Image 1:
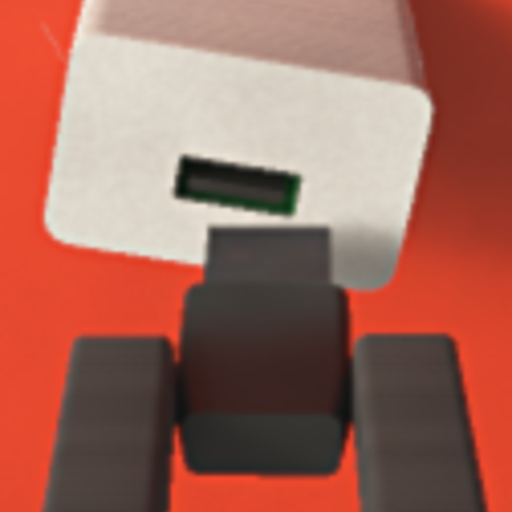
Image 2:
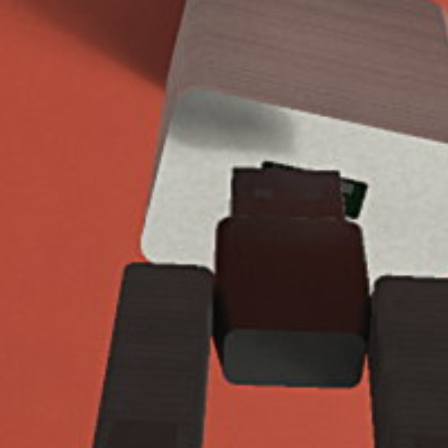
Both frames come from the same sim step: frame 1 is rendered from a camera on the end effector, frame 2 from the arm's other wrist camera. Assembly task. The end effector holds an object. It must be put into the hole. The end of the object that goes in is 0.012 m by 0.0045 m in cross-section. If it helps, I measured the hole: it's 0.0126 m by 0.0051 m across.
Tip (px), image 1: [269, 244]
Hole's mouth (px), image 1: [237, 186]
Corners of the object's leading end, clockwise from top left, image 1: [207, 223], [330, 224], [330, 265], [208, 264]
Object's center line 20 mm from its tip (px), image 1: [264, 365]
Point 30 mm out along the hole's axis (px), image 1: [233, 361]
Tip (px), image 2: [285, 185]
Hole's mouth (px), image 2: [310, 190]
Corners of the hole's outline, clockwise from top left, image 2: [262, 159], [369, 183], [358, 220], [252, 197]
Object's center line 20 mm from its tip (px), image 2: [290, 290]
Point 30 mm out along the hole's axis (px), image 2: [315, 353]
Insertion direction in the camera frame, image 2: [0.01, -0.31, 0.95]
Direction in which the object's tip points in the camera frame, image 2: [-0.02, -0.31, 0.95]
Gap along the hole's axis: 5 mm
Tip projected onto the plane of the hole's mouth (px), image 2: [285, 161]
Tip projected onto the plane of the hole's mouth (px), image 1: [268, 217]

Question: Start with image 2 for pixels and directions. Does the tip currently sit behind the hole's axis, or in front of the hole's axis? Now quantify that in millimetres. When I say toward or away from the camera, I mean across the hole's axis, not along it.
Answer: In front, 4 mm

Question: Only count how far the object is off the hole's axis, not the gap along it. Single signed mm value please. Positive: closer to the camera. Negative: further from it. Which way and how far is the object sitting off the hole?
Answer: 4

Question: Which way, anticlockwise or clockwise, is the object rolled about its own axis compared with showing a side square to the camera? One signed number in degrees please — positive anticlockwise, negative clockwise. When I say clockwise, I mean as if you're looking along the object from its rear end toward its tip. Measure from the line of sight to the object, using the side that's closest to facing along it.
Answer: -5.8

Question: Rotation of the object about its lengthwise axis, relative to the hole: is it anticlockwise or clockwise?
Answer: Anticlockwise

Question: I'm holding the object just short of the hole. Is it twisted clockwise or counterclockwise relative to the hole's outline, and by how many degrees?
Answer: Counterclockwise, 10.6 degrees.

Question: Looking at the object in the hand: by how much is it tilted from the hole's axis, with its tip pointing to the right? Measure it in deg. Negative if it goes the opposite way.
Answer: -1.5

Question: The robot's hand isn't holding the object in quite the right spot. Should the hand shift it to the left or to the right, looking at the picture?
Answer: It should shift it to the right.

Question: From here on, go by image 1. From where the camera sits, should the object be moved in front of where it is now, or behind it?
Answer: in front
